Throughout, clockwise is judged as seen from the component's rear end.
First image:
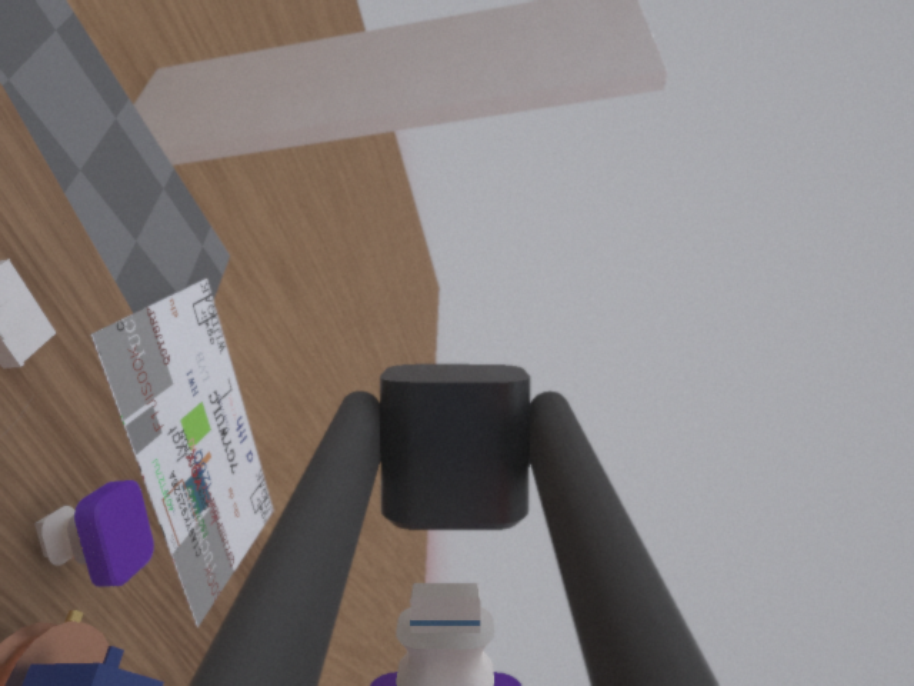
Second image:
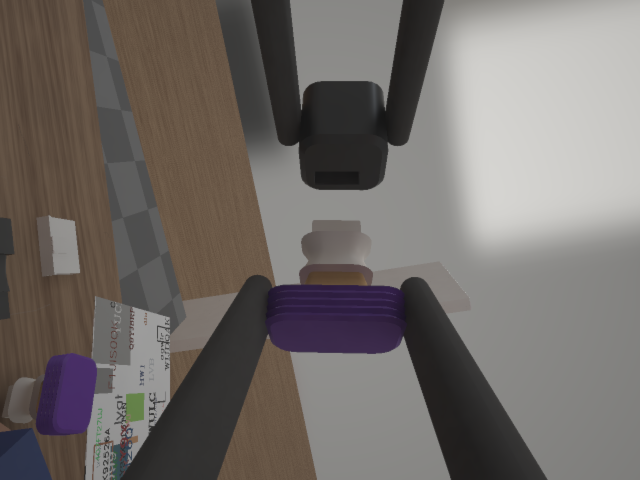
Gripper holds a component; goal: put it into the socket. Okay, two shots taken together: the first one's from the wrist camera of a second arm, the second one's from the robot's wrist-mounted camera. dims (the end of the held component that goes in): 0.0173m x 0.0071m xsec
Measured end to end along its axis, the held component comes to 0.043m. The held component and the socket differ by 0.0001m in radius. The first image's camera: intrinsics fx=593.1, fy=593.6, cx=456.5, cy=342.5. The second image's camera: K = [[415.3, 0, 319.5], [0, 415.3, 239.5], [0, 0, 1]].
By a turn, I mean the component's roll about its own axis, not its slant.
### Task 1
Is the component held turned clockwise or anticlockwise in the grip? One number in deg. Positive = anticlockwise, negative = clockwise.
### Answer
0.0
